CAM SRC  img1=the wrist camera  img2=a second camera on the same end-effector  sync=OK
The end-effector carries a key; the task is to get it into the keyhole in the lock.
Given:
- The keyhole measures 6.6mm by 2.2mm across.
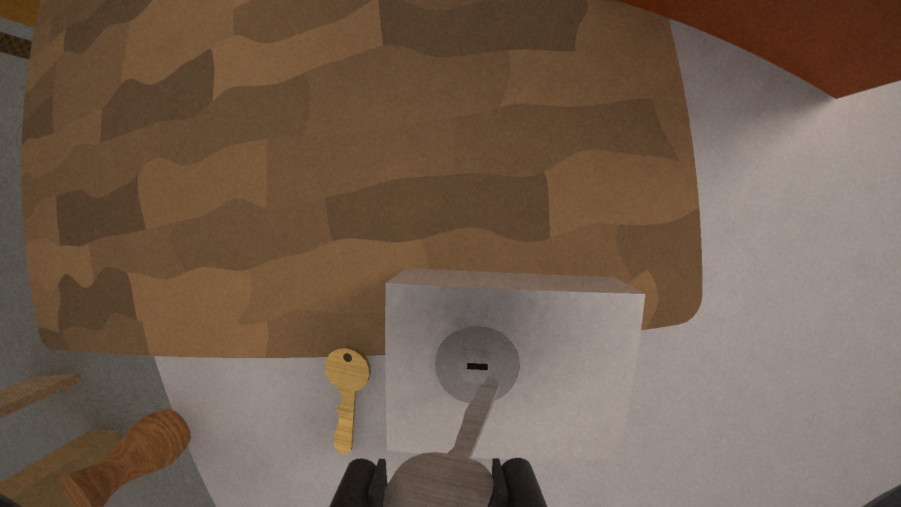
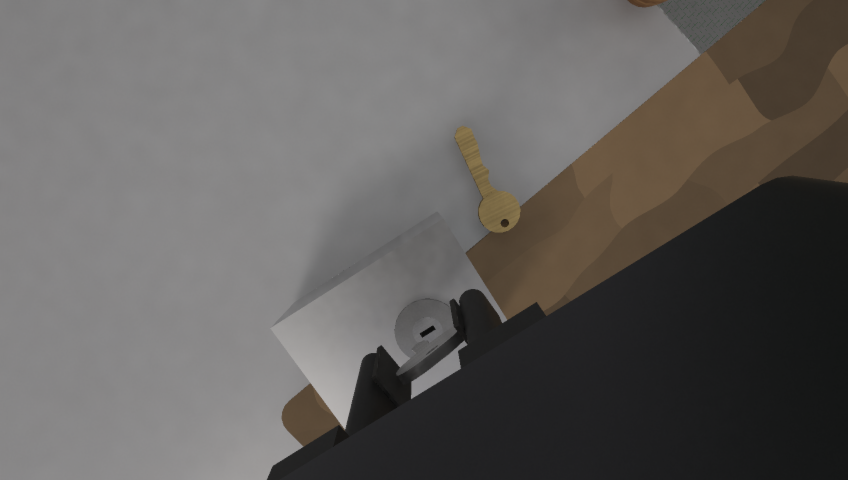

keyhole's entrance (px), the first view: [477, 366]
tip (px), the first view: [491, 379]
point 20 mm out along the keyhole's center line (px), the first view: [475, 392]
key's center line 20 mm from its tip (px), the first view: [471, 423]
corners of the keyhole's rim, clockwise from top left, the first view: [467, 362], [487, 363], [487, 370], [466, 369]
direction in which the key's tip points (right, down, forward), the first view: [0.33, -0.34, 0.88]
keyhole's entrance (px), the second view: [427, 331]
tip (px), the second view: [418, 345]
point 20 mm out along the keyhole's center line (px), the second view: [430, 352]
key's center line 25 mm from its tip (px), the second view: [425, 349]
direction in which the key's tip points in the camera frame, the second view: [-0.10, 0.21, 0.97]
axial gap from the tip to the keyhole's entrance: 8.9 mm
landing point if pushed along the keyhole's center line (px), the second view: [418, 336]
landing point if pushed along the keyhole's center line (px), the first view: [491, 368]
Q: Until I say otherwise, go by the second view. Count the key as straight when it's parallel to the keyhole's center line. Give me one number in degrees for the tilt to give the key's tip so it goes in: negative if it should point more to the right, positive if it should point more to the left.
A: -5°
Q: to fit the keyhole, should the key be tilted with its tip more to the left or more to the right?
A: right
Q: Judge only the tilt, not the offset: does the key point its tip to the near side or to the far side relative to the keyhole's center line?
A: far side
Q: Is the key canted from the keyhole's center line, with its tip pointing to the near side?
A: no
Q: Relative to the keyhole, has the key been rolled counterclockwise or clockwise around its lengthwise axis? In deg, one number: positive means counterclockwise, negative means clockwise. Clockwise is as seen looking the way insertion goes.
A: 3
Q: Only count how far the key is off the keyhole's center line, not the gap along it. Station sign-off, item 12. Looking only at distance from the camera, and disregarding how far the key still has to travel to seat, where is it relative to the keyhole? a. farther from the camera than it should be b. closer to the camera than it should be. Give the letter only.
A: a
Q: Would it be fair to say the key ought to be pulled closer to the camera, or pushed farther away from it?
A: pulled
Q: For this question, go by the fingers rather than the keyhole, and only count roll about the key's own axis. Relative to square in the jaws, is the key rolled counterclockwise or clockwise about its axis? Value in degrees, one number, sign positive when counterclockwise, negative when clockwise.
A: 4
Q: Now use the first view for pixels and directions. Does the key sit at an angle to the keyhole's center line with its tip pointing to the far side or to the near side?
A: near side
